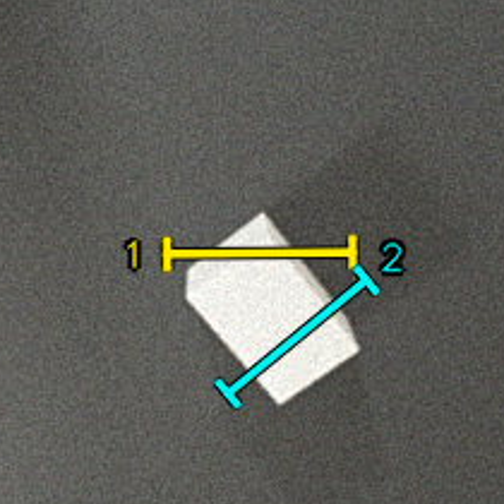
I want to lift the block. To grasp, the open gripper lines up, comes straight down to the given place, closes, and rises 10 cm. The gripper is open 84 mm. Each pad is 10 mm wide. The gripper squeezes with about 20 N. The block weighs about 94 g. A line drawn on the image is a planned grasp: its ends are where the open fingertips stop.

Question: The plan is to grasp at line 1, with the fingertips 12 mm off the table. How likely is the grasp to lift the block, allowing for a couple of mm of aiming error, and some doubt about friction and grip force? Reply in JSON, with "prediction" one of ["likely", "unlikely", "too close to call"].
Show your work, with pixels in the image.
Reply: Open fingertips: [167, 254] and [352, 252]
Way in: clear.
The fingers overlap it by 23 mm from their tips.
They meet a corner or a slope.
That's too steep for friction to hold.
Answer: {"prediction": "unlikely"}
